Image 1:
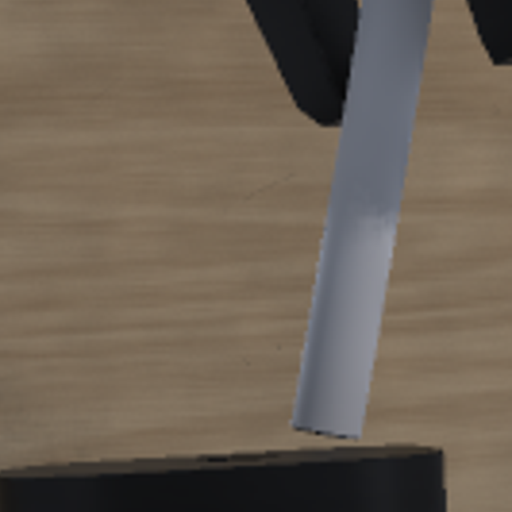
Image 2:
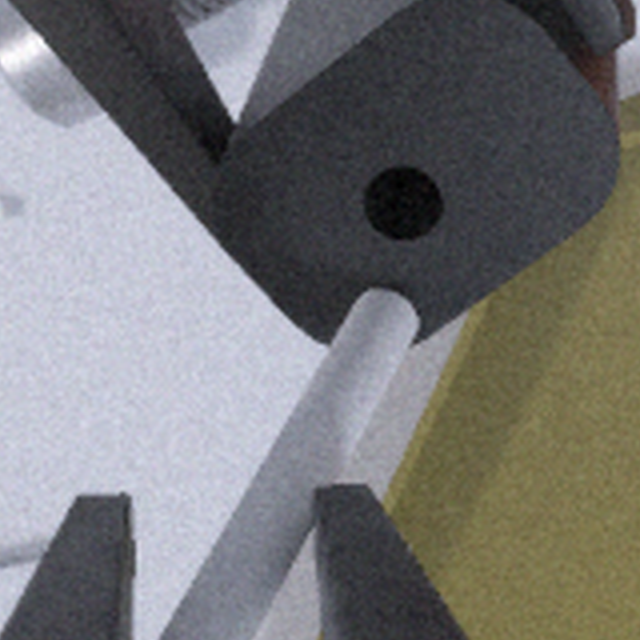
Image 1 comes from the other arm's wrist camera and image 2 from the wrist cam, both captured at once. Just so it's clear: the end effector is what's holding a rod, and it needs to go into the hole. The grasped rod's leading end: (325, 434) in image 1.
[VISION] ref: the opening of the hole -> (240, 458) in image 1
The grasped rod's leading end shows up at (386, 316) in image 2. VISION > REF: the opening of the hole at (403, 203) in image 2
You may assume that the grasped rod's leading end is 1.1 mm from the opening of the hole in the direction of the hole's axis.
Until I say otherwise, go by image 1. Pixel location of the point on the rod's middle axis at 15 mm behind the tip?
(362, 216)
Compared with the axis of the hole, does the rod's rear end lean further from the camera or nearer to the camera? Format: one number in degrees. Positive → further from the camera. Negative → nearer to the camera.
-2
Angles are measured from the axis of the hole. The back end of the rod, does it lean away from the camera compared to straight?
No
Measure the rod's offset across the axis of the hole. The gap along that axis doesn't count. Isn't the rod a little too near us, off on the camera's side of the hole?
No
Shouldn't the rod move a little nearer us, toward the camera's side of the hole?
Yes
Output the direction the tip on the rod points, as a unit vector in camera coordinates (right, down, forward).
[-0.17, 0.98, 0.05]
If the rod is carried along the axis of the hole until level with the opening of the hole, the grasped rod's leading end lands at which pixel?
(326, 449)
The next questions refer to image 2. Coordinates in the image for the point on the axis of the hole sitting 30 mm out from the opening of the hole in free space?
(358, 413)
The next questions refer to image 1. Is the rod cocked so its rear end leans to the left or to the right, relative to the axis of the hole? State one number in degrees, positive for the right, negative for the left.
13
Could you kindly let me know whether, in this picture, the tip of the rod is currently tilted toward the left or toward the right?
The tip is tilted toward the left.
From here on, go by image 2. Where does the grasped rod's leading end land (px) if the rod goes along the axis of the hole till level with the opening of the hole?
(387, 309)
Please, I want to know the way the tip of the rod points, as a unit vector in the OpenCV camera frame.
[0.39, -0.54, 0.75]
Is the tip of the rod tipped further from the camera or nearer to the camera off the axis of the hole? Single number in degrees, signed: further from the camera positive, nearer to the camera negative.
-8
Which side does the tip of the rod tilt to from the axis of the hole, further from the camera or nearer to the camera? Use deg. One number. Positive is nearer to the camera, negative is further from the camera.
8
